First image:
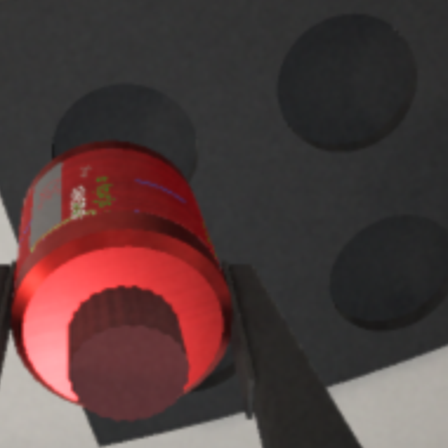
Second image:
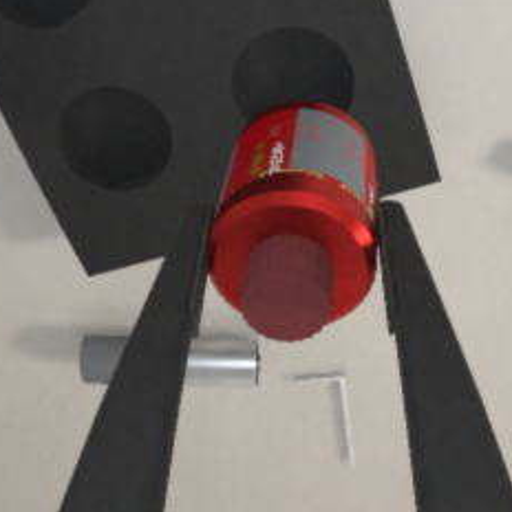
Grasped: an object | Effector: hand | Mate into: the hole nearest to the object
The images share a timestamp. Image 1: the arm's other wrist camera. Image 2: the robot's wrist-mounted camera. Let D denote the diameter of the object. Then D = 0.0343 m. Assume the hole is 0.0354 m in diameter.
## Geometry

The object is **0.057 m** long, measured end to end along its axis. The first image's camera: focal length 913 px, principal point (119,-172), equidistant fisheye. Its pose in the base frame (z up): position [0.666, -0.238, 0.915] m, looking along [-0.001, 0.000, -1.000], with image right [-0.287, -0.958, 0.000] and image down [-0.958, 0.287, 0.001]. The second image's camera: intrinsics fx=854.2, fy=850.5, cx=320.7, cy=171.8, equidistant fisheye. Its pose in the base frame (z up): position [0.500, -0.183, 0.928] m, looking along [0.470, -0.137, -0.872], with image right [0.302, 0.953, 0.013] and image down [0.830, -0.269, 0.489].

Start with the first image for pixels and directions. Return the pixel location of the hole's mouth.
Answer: (125,153)

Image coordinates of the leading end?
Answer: (109,217)

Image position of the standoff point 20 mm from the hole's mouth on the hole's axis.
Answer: (125,184)

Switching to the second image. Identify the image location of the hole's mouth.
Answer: (292,85)

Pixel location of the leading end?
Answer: (304,161)

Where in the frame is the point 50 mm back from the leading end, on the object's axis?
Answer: (288,286)

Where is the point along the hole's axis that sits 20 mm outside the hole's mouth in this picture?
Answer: (291,115)

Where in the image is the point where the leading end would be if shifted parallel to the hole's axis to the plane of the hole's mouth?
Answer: (304,90)

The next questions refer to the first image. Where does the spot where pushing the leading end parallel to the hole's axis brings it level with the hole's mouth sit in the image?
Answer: (111,145)

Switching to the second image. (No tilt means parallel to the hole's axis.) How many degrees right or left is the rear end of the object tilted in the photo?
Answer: 3° left.

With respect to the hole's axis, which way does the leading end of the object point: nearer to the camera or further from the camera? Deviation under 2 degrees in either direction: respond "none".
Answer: none

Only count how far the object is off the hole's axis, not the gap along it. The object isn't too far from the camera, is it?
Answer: Yes, it is.

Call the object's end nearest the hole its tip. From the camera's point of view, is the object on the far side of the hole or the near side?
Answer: The far side

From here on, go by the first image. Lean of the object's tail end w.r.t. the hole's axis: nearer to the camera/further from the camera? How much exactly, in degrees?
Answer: 0 degrees

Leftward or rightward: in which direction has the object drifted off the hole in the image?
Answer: Leftward
